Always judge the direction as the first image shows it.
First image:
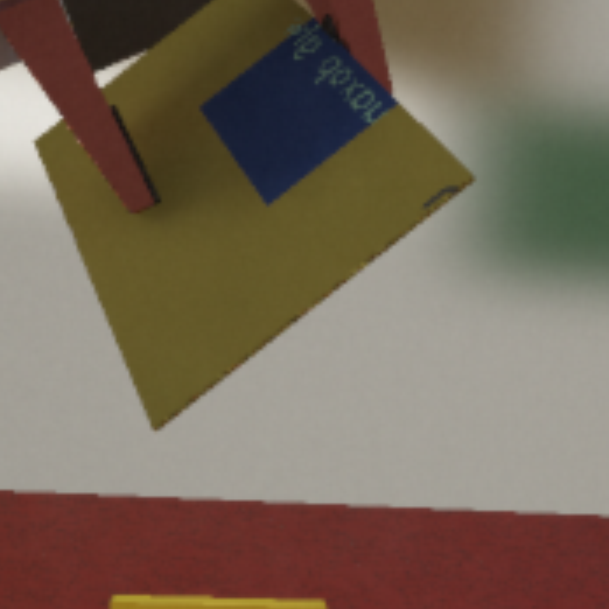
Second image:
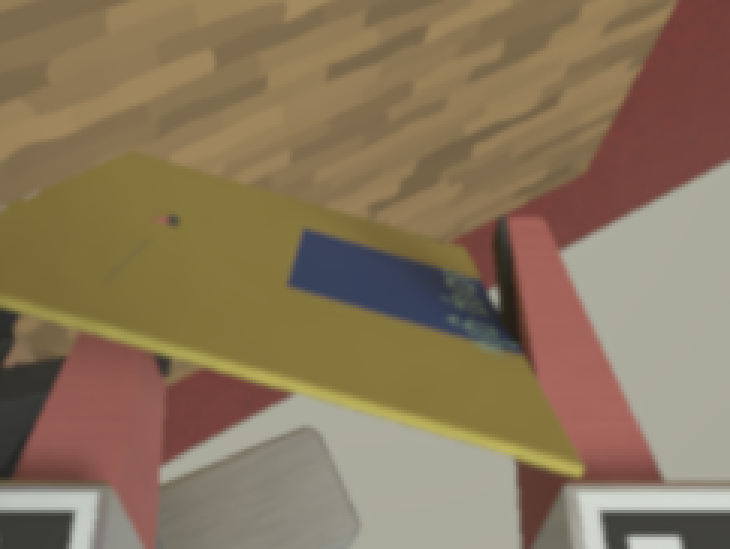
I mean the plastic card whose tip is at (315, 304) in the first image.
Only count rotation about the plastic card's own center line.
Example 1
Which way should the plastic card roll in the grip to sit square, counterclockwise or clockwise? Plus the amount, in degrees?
16.1° clockwise
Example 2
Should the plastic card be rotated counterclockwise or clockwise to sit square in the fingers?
Clockwise
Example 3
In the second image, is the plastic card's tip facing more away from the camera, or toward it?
Away
